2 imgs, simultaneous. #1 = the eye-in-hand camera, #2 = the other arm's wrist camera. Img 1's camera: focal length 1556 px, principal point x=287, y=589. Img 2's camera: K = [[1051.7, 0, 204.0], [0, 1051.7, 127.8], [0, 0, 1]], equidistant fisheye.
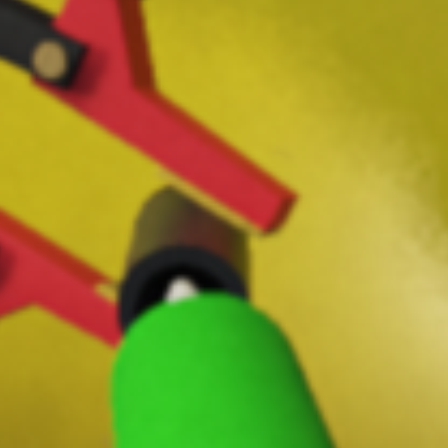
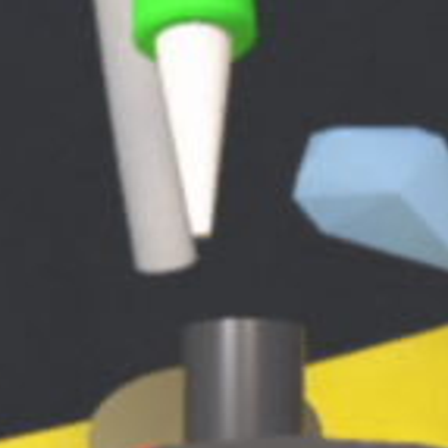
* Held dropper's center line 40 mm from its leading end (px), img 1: x=213, y=415
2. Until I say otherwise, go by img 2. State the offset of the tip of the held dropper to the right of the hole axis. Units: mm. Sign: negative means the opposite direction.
-6.1
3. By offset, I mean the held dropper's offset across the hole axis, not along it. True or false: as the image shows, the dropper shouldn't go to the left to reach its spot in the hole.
True
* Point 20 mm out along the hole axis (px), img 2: x=243, y=194
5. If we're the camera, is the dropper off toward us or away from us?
toward us
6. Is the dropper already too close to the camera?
Yes
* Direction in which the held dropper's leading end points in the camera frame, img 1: [-0.14, -0.47, 0.87]
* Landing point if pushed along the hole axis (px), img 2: x=201, y=325
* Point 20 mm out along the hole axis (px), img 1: x=177, y=364
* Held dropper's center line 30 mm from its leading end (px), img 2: x=194, y=51
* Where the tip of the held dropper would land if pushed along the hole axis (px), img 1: x=185, y=260
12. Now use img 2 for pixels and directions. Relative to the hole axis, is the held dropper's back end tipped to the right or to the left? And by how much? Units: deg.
Left, 3°
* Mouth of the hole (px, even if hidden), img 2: x=243, y=328
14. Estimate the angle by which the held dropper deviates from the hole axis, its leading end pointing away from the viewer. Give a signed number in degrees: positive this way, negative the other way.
-6
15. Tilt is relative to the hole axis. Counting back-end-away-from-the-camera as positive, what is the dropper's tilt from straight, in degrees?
6 degrees
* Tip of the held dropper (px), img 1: x=181, y=291
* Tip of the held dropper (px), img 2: x=201, y=234
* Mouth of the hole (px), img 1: x=183, y=311
